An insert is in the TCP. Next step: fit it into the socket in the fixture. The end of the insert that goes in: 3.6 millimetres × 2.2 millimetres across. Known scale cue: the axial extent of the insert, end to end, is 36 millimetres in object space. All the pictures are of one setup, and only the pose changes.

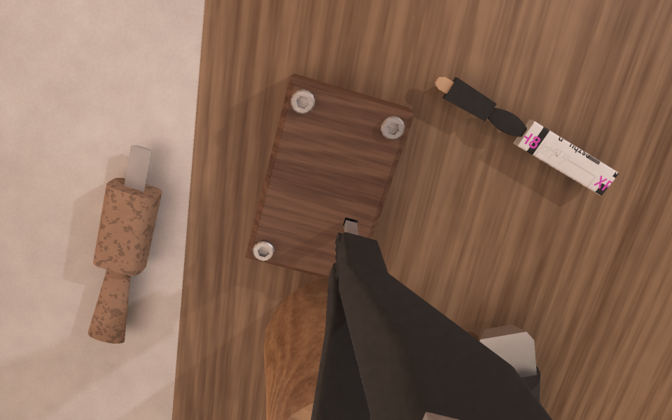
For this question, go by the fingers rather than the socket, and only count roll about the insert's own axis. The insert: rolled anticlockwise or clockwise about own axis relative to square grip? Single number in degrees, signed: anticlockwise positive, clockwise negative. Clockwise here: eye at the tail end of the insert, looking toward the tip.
0
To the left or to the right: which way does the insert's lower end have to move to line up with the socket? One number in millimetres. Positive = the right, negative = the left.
0
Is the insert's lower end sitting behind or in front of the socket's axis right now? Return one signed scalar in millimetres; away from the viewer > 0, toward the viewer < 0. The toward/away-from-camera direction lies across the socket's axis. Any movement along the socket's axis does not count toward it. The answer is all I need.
0
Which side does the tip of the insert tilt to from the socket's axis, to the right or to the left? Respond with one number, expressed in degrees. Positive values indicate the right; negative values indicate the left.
0
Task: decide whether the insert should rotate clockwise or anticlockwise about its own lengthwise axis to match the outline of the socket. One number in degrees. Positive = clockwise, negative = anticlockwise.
0
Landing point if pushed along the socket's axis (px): [350, 222]
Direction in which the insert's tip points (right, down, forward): [0.00, -0.33, 0.95]

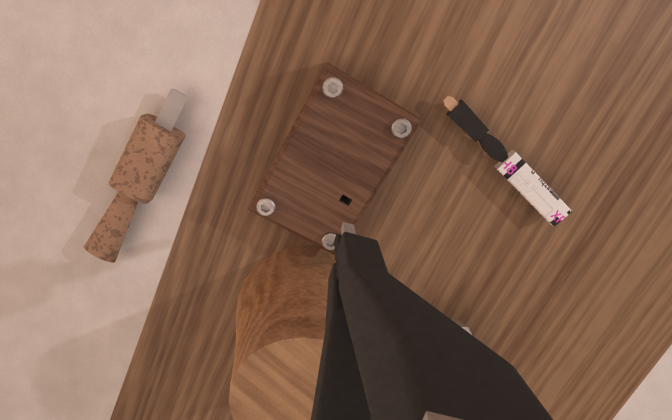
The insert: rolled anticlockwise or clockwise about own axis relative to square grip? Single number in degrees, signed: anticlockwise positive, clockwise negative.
0
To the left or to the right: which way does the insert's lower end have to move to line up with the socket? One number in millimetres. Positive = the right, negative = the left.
0
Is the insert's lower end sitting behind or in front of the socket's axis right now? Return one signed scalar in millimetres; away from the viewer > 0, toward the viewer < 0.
0
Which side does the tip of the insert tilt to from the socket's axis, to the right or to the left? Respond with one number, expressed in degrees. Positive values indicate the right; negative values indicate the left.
-2
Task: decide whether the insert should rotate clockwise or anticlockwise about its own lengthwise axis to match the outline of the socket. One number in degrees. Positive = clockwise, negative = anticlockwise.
14
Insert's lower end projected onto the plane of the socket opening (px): [345, 200]
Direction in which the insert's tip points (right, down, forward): [-0.04, -0.31, 0.95]

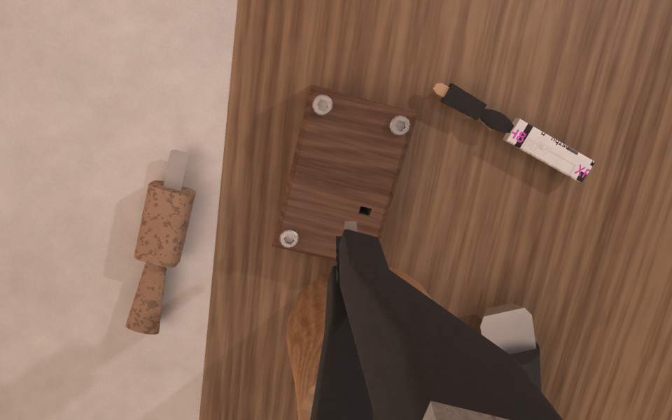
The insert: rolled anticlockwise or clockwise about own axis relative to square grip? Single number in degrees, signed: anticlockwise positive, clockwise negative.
15
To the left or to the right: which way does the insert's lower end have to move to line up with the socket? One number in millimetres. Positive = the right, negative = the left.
6
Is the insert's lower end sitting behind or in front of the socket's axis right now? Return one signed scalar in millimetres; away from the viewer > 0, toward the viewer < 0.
-3
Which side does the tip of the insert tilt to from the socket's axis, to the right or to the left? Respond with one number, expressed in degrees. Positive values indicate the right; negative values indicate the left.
3
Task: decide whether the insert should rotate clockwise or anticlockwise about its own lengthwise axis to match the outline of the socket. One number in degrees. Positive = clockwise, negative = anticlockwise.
14
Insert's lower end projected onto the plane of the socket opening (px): [346, 206]
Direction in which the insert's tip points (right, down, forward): [0.00, -0.33, 0.95]

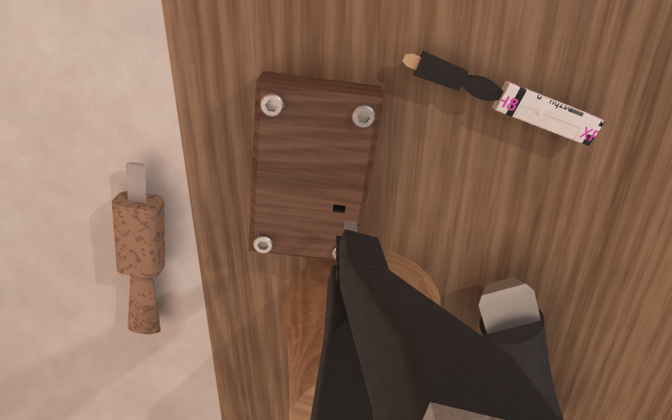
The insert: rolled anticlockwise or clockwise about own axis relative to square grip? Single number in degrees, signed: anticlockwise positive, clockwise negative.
14
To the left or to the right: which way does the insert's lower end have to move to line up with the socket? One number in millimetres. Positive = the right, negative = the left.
-4
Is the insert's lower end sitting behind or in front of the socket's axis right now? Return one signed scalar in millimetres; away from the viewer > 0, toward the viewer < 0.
1
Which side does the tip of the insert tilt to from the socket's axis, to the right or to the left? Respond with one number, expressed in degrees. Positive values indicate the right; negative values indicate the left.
-1
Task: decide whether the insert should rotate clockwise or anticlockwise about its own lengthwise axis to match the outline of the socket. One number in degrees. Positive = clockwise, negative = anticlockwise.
5
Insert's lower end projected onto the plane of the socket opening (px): [350, 210]
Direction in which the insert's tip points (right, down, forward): [0.00, -0.33, 0.95]

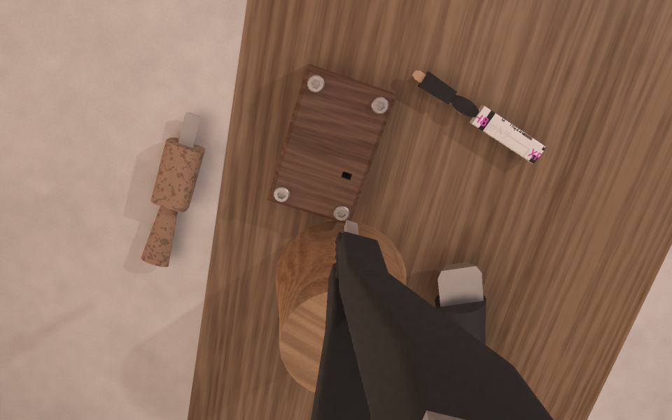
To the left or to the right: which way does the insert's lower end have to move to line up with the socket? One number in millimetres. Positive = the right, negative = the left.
0
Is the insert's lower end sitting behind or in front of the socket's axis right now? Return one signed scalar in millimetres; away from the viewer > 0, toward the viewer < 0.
0
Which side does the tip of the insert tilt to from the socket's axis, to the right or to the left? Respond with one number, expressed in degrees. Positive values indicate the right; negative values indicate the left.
0
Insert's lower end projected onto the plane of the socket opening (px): [346, 175]
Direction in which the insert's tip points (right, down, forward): [0.00, -0.33, 0.95]

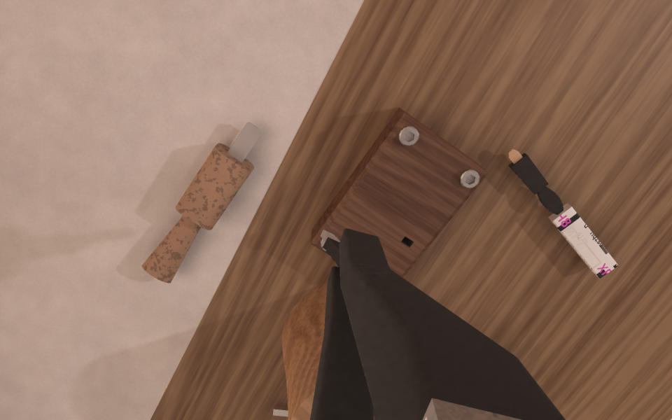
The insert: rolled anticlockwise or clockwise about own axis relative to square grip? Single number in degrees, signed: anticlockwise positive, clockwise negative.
-14
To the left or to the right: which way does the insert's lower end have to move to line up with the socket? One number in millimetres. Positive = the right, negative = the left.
27
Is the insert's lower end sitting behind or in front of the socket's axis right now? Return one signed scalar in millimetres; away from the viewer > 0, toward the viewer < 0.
-19
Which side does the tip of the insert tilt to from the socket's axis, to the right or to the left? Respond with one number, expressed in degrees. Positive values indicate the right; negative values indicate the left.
-17
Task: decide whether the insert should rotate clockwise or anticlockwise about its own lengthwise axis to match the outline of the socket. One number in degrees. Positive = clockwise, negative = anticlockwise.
5
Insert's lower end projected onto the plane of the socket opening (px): [327, 206]
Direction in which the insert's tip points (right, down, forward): [-0.27, -0.23, 0.93]

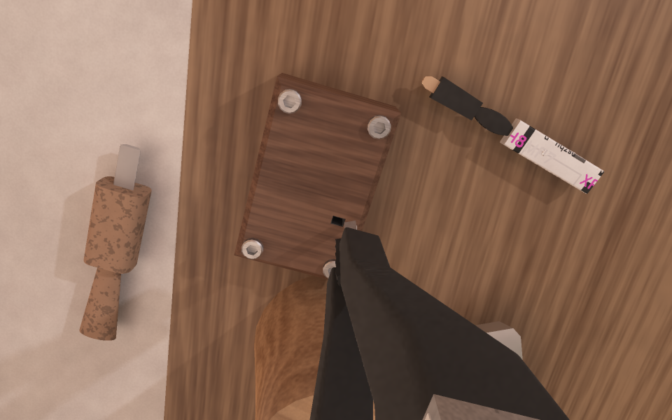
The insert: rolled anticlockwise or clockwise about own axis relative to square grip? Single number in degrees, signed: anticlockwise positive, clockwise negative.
27
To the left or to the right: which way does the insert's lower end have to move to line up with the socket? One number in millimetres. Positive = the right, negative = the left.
-4
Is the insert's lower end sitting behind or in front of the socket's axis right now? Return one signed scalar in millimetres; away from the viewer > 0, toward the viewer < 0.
0
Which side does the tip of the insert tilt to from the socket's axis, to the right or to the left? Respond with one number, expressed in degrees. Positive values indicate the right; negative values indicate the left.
0
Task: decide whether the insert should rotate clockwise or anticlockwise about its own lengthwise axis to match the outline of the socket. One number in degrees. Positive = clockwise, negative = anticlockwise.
27
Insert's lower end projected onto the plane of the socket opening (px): [350, 221]
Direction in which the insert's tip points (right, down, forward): [0.00, -0.33, 0.95]

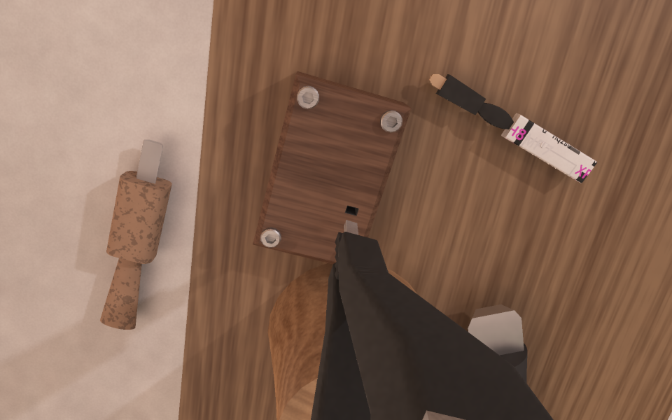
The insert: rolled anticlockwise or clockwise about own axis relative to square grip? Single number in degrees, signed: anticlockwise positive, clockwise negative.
-2
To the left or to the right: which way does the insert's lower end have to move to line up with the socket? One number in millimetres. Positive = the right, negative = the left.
1
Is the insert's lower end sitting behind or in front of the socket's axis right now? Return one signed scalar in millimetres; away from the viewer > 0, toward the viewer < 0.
0
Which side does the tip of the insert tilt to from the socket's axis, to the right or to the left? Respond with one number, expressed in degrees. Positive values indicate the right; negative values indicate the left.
2
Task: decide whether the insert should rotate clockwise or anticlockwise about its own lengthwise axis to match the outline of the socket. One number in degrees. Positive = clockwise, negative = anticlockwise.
-2
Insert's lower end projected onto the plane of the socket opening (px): [348, 210]
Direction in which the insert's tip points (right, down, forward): [0.00, -0.33, 0.95]
